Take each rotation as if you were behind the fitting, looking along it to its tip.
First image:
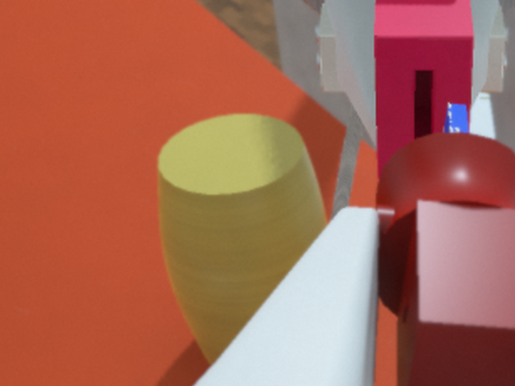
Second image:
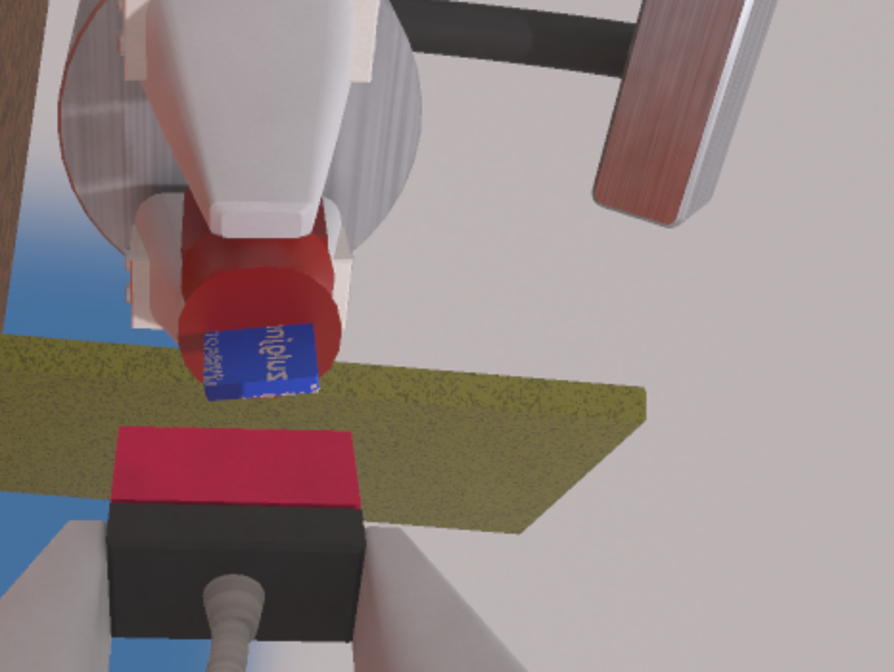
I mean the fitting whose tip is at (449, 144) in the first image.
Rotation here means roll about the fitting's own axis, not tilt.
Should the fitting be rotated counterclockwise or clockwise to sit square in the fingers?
counterclockwise
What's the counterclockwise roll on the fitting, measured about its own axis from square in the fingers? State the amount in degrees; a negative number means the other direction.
-7
